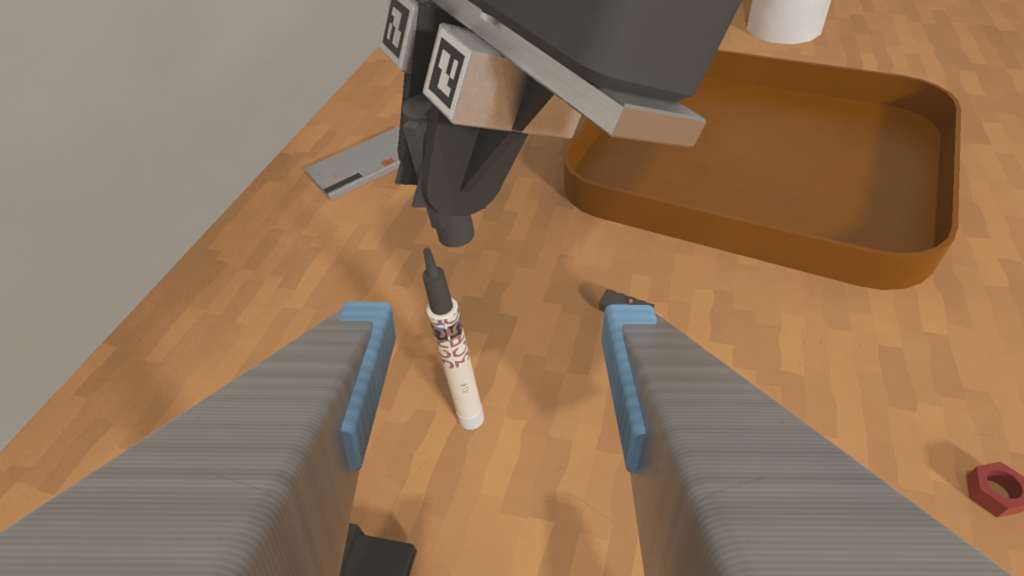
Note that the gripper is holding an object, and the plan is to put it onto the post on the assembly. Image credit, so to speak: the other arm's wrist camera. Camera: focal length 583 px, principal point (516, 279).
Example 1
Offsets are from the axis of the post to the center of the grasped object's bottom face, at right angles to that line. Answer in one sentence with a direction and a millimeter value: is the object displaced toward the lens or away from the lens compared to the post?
It is displaced 3 mm away from the lens.

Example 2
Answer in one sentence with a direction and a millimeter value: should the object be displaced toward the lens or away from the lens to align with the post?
It should be displaced 3 mm toward the lens.

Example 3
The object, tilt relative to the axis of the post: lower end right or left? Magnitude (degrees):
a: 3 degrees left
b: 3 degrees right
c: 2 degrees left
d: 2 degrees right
d

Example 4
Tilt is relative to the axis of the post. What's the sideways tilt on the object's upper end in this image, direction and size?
Left, 2°
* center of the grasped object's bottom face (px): (456, 235)
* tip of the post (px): (426, 250)
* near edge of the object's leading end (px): (459, 247)
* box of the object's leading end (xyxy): [438, 222, 474, 248]
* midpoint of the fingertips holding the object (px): (440, 196)
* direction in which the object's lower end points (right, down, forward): [0.10, 0.66, 0.75]
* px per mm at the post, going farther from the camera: 2.2

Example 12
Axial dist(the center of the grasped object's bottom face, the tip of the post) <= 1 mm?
yes
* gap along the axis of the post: 0 mm
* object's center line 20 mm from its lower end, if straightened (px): (446, 184)
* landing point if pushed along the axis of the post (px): (456, 236)
